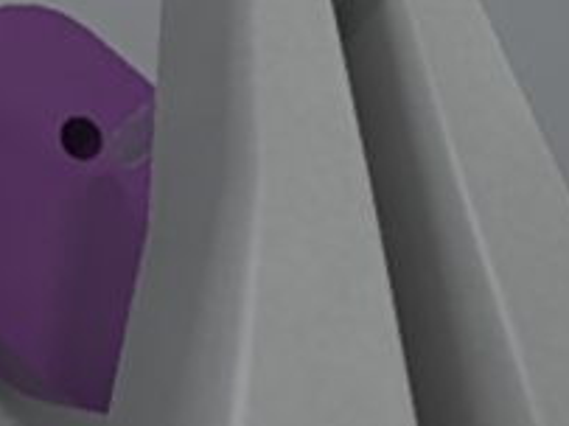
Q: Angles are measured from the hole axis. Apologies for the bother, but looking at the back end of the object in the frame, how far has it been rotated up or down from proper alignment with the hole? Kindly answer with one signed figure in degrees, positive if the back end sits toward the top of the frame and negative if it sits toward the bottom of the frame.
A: +8°

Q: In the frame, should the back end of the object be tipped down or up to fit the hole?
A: down

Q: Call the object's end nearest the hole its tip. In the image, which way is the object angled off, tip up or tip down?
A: Tip down

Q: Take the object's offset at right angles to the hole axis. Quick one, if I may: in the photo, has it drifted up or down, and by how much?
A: Down, 2.9 mm

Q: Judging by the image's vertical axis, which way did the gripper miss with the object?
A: Down

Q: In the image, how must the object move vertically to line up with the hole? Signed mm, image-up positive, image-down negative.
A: +2.9 mm
